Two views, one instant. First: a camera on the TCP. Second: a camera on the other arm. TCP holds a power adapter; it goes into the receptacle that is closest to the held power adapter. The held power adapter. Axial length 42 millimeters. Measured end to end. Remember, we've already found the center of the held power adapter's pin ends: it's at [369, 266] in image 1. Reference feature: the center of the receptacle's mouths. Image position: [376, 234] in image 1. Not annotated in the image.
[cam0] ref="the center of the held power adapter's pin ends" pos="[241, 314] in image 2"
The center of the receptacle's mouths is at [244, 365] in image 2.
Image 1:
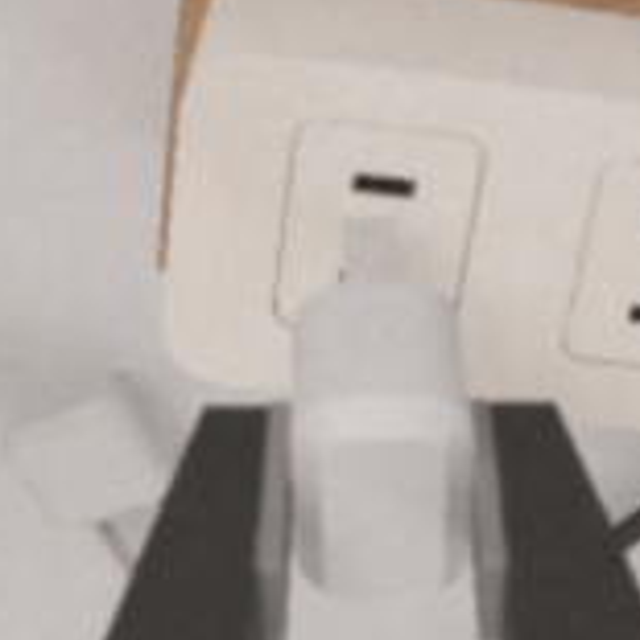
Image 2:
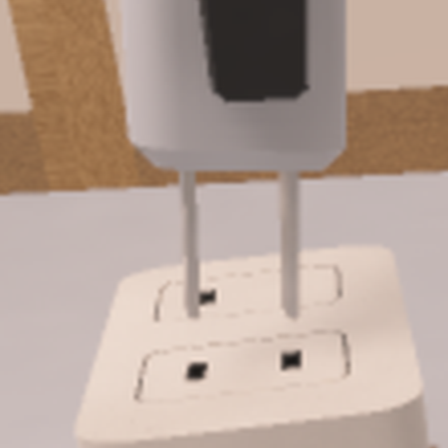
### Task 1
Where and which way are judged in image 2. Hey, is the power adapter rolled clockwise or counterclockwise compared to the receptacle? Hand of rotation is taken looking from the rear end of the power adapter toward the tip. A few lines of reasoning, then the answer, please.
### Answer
Across its tip, its midline runs from [186, 314] to [296, 313]
Matched to the receptacle, that would run from [186, 312] to [296, 315]
So it's rolled about 8° counterclockwise
=> counterclockwise
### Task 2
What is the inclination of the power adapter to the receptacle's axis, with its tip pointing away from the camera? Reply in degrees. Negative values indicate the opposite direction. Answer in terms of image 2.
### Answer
-2
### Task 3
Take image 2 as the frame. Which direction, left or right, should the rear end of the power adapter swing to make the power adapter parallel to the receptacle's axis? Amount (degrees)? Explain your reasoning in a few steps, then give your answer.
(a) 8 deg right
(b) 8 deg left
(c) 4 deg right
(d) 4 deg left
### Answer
Tip at [241, 314]
20 mm back along its center line: [237, 153]
If it were straight, that would be at [214, 155]
The difference has a component of 23.3 px right
At about 8.1 px/mm, that's 23.3 / 8.1 = 2.9 mm
Its rear end leans asin(2.9 / 20) = 8° that way, so its tip points left
=> b
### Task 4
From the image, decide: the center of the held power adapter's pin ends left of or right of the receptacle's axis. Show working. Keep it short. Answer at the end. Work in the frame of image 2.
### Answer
Tip at [241, 314], receptacle at [244, 365]
Gap along the axis ≈ 7.1 mm
Pushed straight in, it lands at [250, 366]
Its miss has a component of 6.2 px right
Scale that way ≈ 7.59 px/mm
Offset = 6.2 / 7.59 = 0.8 mm
=> right
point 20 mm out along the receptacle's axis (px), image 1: [379, 313]
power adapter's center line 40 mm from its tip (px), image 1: [382, 508]
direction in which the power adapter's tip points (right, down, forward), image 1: [-0.03, -0.64, 0.77]
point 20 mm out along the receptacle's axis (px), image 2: [217, 212]
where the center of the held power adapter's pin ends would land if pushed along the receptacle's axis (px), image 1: [369, 240]
